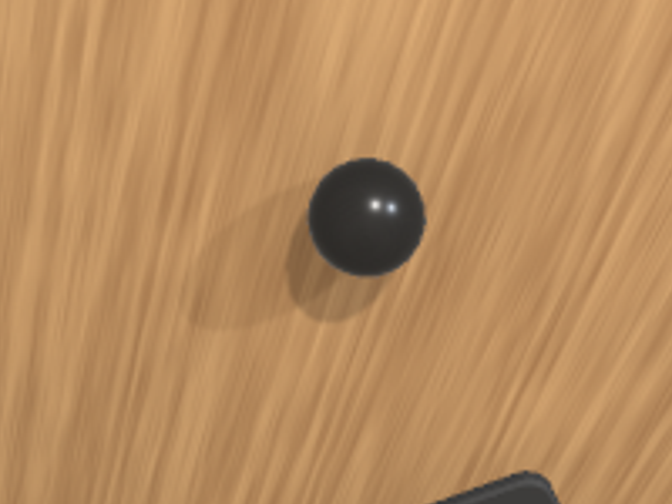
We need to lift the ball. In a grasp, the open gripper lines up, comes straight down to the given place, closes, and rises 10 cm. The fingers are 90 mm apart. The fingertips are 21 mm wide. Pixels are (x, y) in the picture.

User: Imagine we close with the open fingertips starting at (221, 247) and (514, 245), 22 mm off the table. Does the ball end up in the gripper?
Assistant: Yes.
